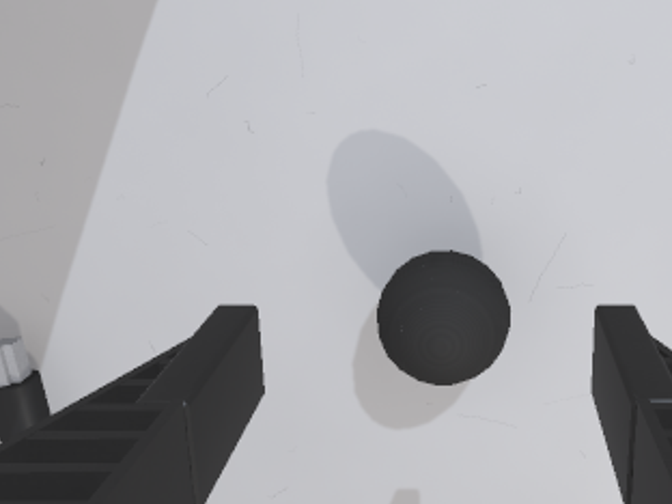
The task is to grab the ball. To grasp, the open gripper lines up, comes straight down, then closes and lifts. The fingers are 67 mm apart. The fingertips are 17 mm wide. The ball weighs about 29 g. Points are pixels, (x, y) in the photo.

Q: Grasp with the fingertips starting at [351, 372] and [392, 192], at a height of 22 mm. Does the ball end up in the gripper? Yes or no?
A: No
